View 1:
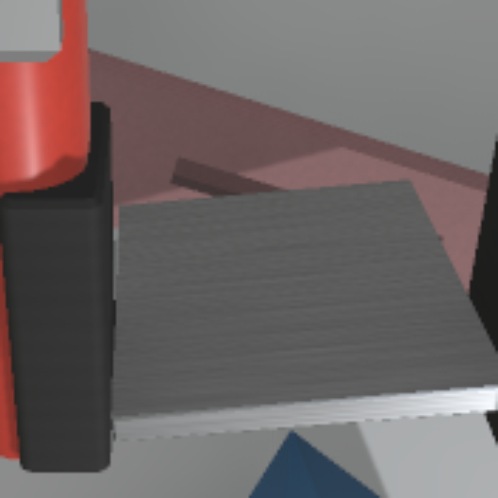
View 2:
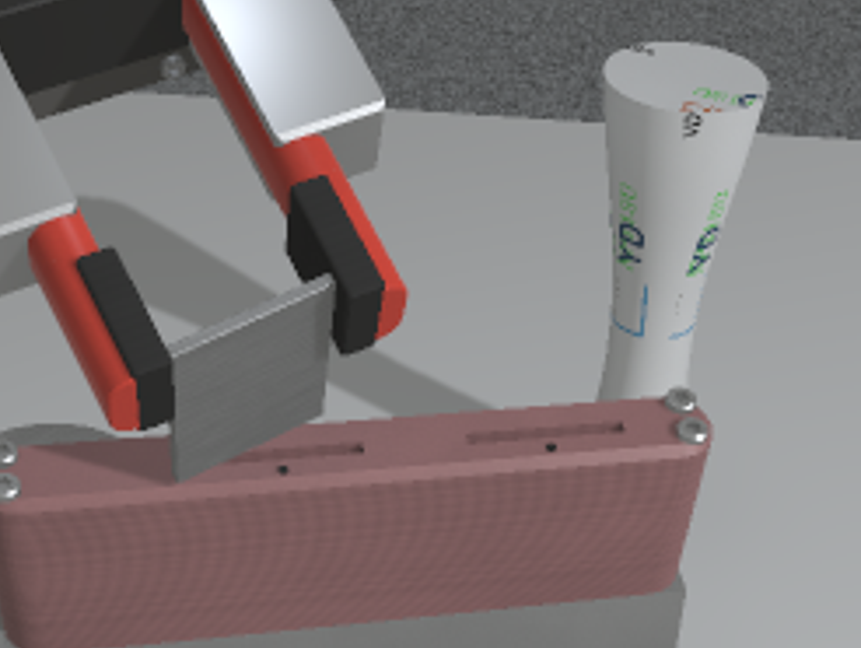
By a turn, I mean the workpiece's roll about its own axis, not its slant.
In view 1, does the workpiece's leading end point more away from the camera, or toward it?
Away

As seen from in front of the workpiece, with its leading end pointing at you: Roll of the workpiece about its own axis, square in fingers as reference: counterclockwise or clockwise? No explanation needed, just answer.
Clockwise

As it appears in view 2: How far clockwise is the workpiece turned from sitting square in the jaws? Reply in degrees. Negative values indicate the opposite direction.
-5

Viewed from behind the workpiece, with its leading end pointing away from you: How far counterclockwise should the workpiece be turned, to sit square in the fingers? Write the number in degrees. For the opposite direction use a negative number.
-5

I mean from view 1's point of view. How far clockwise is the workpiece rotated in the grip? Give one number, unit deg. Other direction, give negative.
-5
